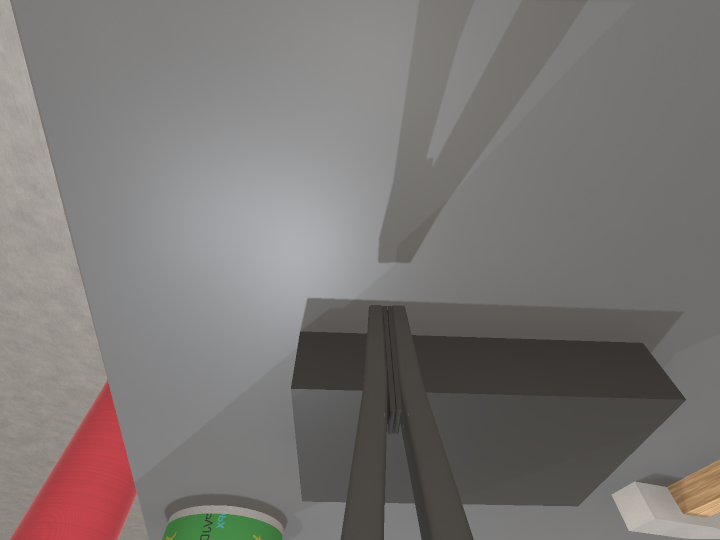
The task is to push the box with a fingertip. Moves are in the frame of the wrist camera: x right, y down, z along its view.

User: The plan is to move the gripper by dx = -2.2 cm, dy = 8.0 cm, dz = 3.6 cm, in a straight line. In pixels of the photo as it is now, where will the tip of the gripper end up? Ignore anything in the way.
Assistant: [327, 498]

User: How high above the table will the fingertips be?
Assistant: 4.0 cm

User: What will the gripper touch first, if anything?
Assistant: The box
